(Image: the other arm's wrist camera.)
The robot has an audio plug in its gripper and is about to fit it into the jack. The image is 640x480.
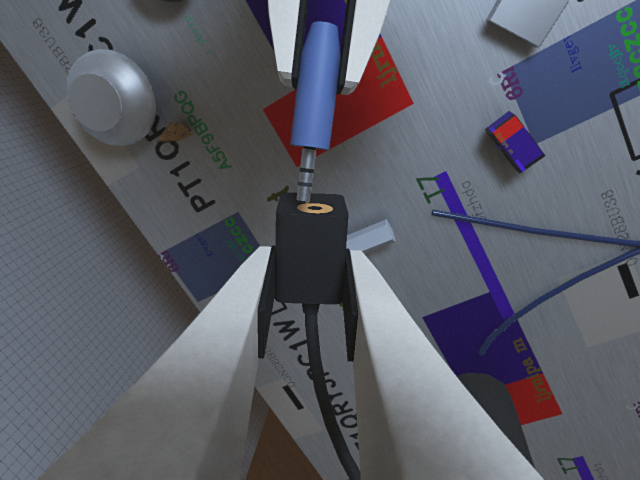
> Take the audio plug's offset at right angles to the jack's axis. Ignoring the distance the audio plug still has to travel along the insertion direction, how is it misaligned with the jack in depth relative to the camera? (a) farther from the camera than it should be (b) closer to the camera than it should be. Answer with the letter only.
b
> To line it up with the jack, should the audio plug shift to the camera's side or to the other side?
the other side
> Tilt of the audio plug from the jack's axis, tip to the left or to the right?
Left
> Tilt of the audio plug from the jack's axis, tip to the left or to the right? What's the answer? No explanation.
Left
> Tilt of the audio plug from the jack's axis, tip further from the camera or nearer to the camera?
Nearer
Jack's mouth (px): (315, 208)
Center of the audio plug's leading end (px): (302, 202)
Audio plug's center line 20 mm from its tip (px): (312, 122)
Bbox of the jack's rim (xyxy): [307, 206, 322, 210]
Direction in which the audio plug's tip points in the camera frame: [-0.13, 0.98, 0.15]
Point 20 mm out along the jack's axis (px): (318, 131)
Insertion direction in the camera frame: [-0.05, 0.94, 0.34]
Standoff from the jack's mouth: 3 mm
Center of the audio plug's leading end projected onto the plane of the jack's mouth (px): (302, 211)
